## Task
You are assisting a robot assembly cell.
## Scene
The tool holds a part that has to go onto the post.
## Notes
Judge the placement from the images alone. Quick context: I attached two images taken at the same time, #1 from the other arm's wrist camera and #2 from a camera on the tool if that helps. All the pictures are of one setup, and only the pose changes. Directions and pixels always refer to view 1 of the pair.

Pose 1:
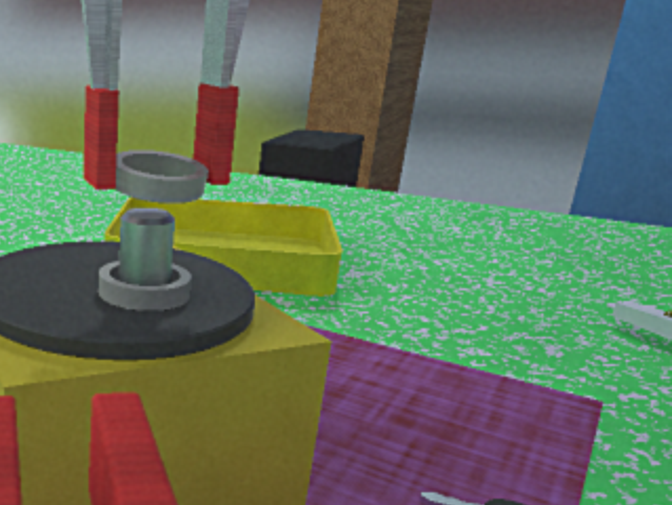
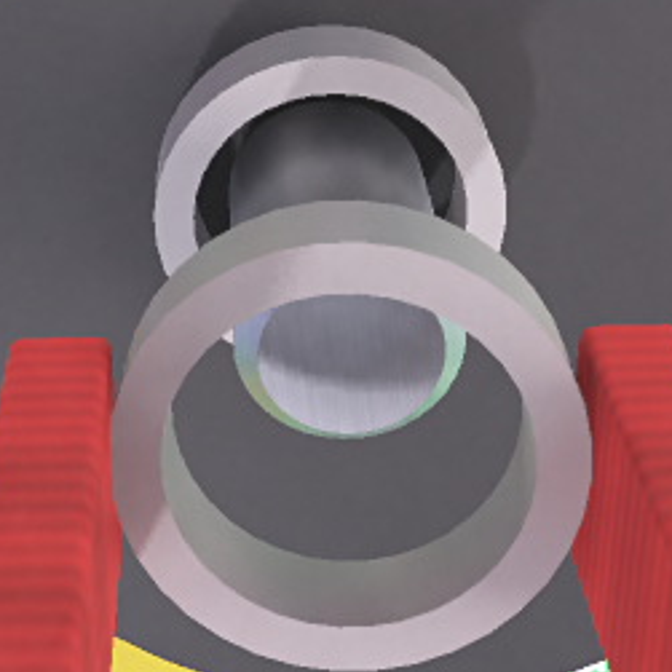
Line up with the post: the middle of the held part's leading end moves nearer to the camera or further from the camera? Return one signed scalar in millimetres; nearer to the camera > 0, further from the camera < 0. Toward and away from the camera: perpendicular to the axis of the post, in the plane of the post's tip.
-1
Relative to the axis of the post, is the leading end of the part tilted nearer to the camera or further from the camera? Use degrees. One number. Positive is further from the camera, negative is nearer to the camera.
5

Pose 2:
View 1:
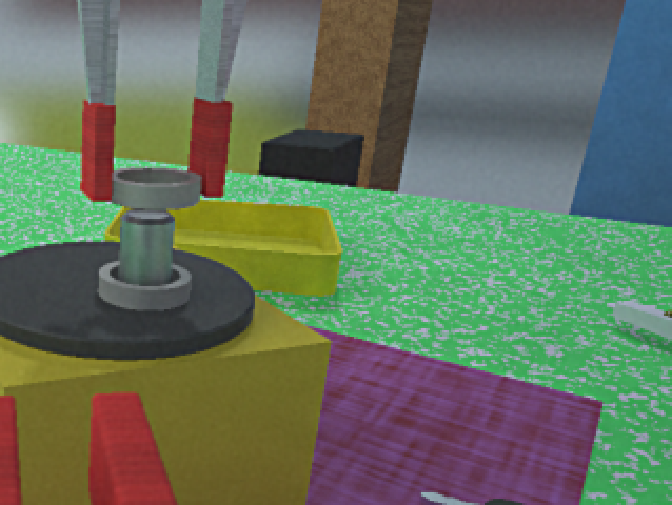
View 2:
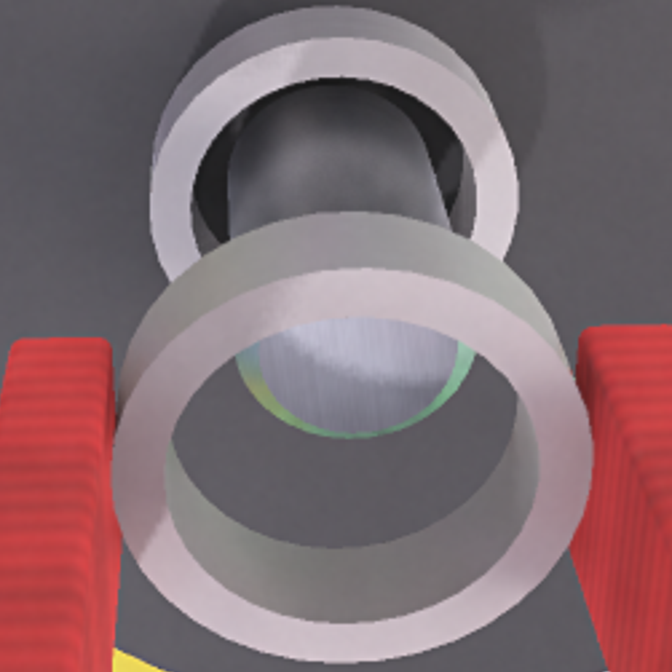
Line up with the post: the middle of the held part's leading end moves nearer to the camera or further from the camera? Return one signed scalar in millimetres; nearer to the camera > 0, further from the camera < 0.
2
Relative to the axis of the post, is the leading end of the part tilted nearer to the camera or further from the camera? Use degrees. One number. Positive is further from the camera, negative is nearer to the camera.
0
